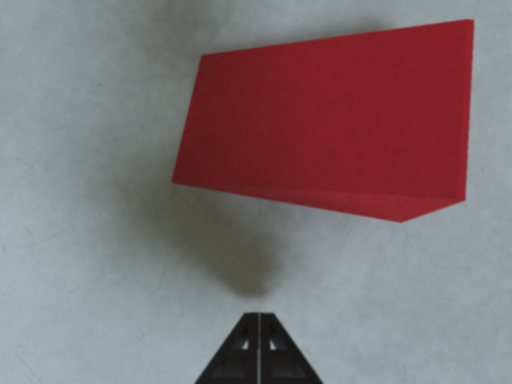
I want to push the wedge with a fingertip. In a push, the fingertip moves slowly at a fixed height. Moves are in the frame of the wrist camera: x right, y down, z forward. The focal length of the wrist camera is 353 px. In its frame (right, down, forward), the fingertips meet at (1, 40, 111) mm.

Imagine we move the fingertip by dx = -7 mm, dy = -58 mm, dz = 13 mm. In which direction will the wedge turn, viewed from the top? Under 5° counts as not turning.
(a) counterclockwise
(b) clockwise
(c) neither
b

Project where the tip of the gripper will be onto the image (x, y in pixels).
(240, 141)

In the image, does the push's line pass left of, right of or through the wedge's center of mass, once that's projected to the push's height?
Left of it

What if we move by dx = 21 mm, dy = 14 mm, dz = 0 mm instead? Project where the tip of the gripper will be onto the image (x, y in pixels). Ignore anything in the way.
(324, 364)
